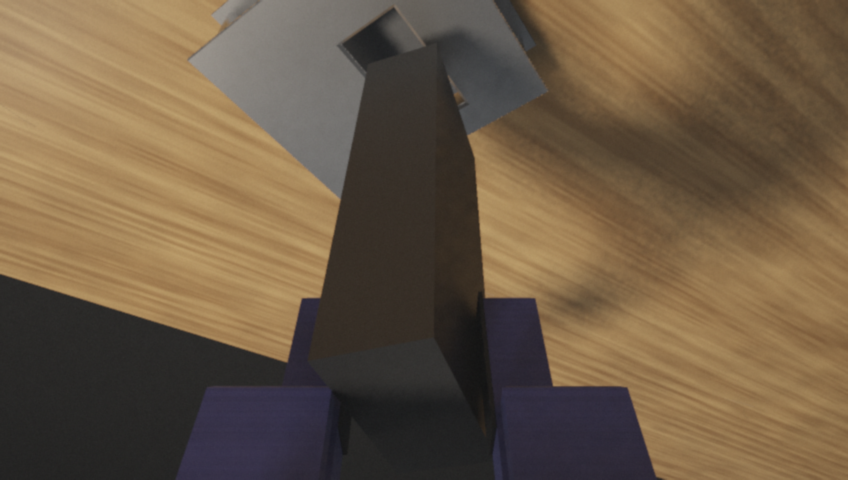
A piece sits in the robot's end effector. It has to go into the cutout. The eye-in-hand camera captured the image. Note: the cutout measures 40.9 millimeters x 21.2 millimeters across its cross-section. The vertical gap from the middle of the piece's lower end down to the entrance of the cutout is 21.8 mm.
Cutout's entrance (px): (405, 75)
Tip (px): (424, 113)
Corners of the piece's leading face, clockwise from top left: (368, 64), (436, 42), (474, 157), (414, 173)
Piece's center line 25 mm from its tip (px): (422, 161)
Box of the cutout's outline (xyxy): [340, 8, 465, 132]
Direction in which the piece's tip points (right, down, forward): [0.02, -0.68, 0.73]
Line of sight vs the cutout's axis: 31°
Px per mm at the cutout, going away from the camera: 2.7
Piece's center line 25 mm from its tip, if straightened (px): (425, 166)
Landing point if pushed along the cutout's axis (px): (424, 75)
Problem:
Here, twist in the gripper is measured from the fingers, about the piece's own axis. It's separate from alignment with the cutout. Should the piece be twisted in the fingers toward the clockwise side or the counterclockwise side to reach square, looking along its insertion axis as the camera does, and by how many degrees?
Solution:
the clockwise side, 18 degrees
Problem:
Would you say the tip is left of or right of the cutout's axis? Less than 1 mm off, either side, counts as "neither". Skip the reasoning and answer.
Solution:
Right
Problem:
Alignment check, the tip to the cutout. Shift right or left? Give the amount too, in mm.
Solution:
6 mm left
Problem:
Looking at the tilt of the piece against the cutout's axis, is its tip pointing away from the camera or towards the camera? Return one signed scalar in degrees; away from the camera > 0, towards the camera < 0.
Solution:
4
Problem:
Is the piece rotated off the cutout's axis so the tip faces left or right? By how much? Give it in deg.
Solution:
1° right
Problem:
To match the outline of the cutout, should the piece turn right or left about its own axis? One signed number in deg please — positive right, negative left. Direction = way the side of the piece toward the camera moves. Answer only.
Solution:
-16
